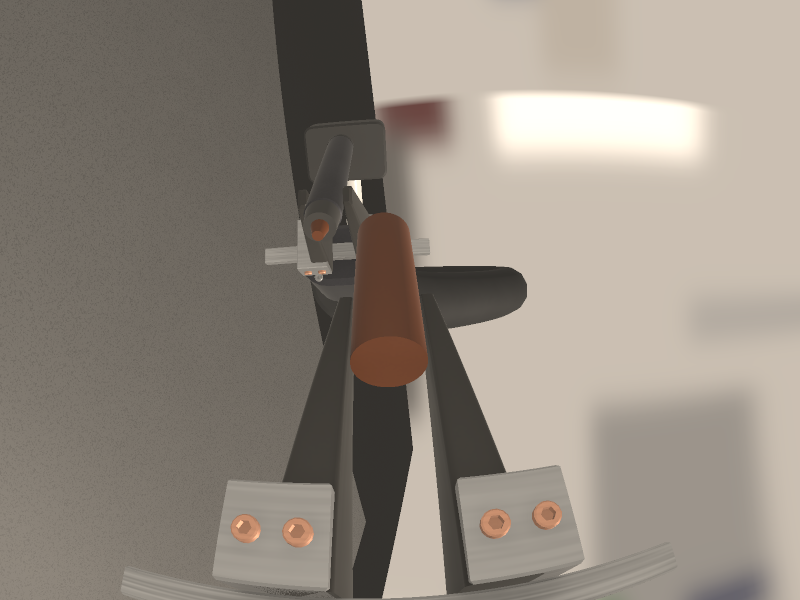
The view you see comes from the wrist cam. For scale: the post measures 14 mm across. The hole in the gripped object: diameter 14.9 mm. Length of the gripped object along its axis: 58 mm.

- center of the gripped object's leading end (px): (383, 235)
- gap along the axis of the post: 2.7 mm
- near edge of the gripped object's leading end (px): (387, 212)
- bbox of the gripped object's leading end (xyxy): [357, 212, 409, 256]
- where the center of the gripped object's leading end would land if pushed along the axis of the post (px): (383, 231)
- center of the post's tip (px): (317, 235)

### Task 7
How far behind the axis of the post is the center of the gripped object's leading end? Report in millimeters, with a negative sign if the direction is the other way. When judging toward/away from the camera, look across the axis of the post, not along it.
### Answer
-4.4
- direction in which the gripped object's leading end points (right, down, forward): [-0.04, -0.65, 0.76]
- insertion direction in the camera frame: [-0.04, -0.65, 0.76]
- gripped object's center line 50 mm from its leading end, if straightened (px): (388, 340)
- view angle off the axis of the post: 31 deg
